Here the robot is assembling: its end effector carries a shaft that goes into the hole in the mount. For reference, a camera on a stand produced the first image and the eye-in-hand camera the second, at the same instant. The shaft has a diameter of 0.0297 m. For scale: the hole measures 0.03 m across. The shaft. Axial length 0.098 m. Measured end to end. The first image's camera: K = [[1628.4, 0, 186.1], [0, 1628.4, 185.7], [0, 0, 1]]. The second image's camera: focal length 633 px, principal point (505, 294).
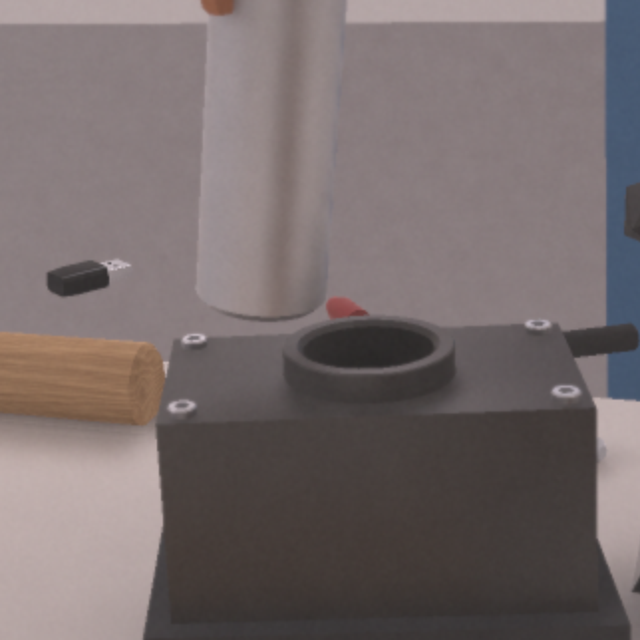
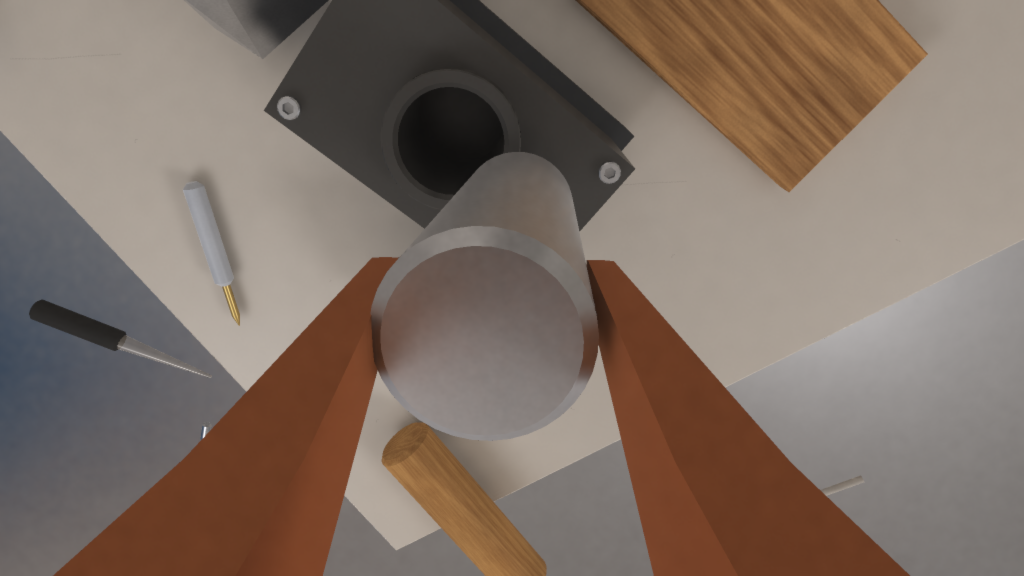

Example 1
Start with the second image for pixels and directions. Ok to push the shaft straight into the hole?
Not yet. Tilt the shaft's back end 3 degrees right and 6 degrees down in the image, pivoting on its tip. Shift the shaft 1.9 cm left and 1.5 cm up in the image. Then slide it straight in.
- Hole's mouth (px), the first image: (368, 343)
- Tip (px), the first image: (260, 300)
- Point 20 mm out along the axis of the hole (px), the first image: (364, 259)
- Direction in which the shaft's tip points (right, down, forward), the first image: [-0.04, 0.95, 0.30]
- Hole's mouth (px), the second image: (450, 143)
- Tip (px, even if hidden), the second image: (518, 206)
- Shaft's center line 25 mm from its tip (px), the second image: (512, 225)
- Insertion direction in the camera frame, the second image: [0.01, -0.41, 0.91]
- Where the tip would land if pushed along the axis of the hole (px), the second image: (517, 195)
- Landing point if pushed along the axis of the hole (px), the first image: (263, 347)
